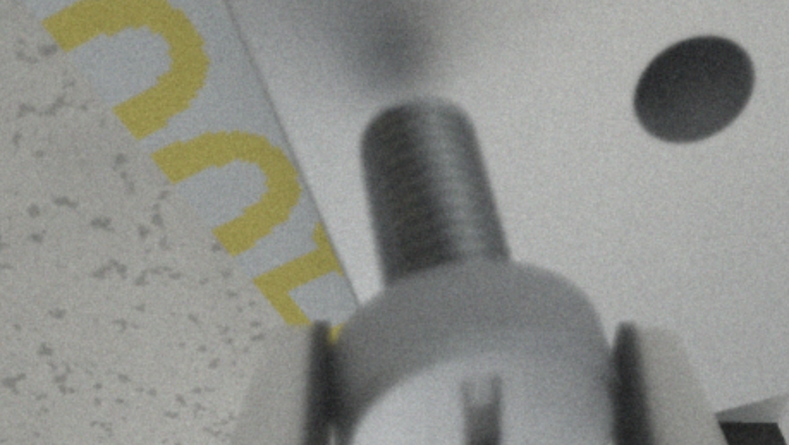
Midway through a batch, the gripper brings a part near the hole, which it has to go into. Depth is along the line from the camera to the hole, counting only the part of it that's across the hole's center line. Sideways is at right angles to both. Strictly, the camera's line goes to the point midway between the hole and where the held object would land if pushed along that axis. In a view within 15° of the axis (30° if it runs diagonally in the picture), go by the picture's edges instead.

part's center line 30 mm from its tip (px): [481, 433]
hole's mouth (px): [693, 91]
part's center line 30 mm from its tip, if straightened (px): [467, 409]

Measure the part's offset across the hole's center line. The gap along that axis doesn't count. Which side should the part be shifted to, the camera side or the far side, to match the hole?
The far side, 10.5 mm.

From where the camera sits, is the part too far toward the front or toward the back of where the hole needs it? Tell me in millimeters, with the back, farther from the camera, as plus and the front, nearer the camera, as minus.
-10.5 mm

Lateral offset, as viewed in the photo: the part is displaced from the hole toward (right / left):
Left

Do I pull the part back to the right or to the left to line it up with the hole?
right
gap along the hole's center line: 7.3 mm
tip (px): [416, 142]
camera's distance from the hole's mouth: 10.8 cm

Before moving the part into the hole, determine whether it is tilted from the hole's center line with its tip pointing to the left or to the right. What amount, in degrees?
0 degrees

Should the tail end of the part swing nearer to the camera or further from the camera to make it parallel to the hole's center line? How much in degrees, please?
nearer, 5 degrees
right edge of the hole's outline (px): [754, 68]
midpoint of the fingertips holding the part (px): [471, 352]
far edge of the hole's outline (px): [706, 138]
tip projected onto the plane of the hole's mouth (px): [407, 95]
